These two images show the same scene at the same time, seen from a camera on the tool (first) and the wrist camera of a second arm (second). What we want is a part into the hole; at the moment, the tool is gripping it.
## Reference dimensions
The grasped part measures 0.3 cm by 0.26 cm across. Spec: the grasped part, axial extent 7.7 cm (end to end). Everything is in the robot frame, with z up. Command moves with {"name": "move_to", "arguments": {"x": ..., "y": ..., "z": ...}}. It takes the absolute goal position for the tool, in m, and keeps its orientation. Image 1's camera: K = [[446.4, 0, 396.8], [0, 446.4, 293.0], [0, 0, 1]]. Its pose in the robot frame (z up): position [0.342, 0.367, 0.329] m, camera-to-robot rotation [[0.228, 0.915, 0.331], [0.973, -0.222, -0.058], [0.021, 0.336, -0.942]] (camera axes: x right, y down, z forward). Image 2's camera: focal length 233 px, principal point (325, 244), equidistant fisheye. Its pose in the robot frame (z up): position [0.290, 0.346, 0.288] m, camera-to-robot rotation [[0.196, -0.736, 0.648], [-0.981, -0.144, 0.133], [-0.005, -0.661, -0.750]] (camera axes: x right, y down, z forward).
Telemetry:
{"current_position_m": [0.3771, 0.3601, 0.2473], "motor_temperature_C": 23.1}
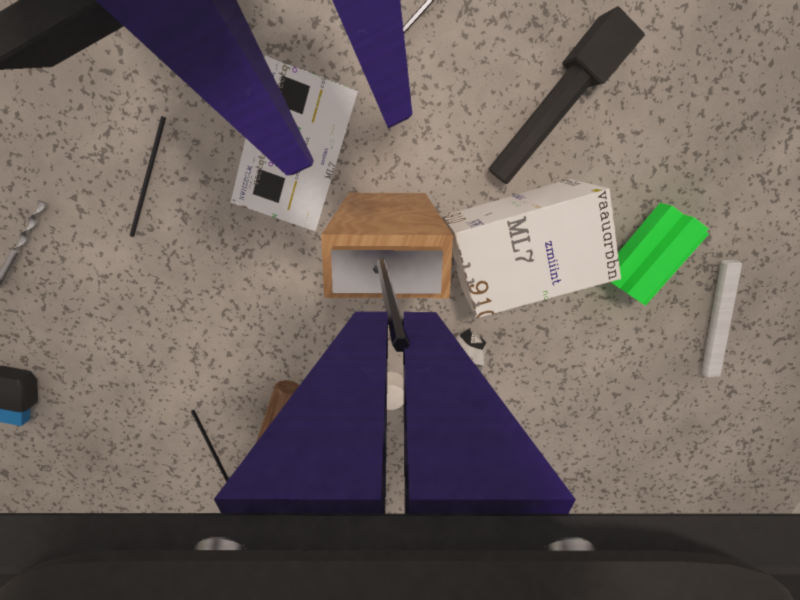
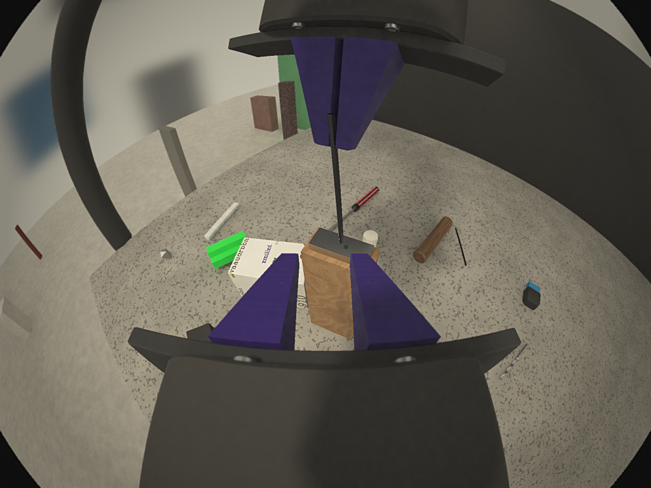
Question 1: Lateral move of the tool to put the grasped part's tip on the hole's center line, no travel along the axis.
{"name": "move_to", "arguments": {"x": 0.3817, "y": 0.3574, "z": 0.2473}}
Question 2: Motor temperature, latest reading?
23.1 C
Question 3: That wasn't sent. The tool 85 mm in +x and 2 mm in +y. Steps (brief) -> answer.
Now at [0.3771, 0.3601, 0.2473]
Move by [0.0850, 0.0020, 0.0000]
x: 0.3771 + 0.0850 = 0.4621
y: 0.3601 + 0.0020 = 0.3621
z: 0.2473 + 0.0000 = 0.2473
=> {"name": "move_to", "arguments": {"x": 0.4621, "y": 0.3621, "z": 0.2473}}
